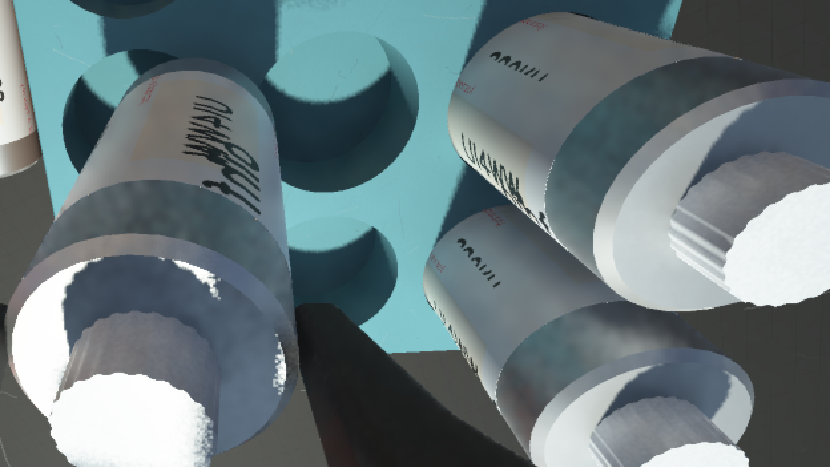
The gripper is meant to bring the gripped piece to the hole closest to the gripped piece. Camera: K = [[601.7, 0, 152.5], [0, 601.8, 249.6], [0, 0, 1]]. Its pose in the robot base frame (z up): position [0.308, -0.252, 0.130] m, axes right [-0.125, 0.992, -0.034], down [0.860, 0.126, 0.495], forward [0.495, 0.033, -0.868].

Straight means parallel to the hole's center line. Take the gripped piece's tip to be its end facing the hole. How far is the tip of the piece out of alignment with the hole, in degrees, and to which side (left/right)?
6 degrees, right
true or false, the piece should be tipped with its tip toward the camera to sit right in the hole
false
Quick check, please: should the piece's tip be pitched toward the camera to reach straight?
No
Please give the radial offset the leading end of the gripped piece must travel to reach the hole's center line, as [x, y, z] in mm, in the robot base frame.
[2.0, -14.1, 0.0]
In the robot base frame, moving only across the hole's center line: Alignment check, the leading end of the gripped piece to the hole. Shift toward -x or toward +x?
+x
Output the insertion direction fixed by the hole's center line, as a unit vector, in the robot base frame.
[0.00, 0.00, -1.00]
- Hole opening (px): [142, 132]
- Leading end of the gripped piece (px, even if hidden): [193, 137]
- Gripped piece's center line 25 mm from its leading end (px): [185, 176]
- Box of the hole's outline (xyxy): [62, 49, 222, 204]
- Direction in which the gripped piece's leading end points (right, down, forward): [0.13, -0.53, 0.84]
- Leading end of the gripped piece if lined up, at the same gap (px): [141, 137]
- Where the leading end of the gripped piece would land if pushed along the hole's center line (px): [193, 132]
